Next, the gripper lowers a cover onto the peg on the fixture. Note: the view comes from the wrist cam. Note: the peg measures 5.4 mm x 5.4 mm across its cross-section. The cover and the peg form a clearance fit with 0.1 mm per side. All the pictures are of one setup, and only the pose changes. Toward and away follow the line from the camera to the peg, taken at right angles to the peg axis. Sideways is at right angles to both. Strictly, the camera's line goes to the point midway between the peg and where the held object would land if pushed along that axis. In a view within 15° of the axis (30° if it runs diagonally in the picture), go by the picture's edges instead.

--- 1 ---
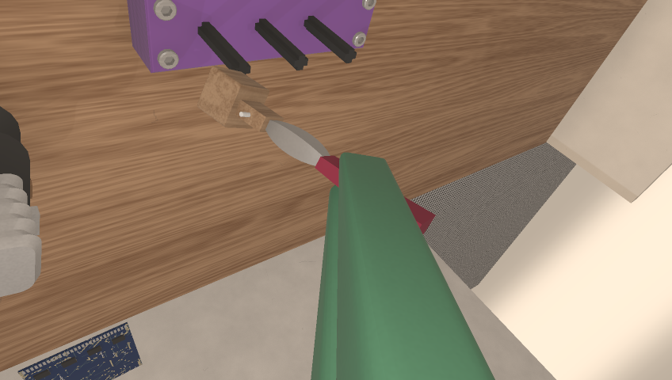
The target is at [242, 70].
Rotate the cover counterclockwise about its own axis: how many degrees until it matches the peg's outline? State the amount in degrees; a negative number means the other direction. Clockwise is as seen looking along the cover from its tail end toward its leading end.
25

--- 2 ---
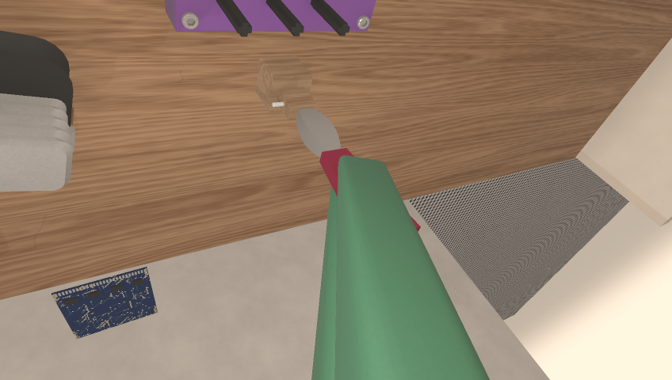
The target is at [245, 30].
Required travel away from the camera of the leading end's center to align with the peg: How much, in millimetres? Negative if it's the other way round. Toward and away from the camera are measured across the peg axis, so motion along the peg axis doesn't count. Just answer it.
0
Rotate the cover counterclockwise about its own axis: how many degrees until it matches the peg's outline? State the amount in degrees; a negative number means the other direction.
0

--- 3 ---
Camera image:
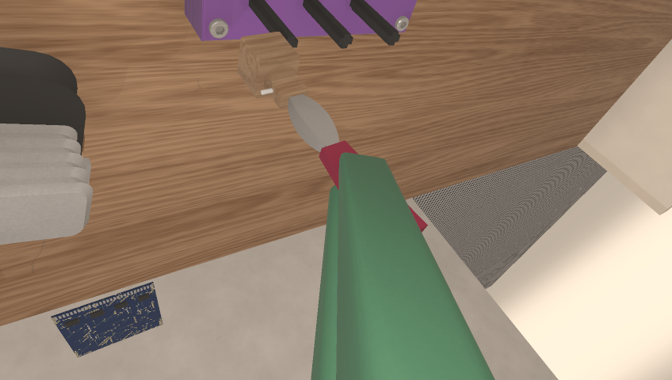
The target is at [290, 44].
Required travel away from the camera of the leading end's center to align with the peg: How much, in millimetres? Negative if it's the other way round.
7
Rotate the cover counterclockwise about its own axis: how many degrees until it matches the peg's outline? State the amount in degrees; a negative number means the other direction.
-3
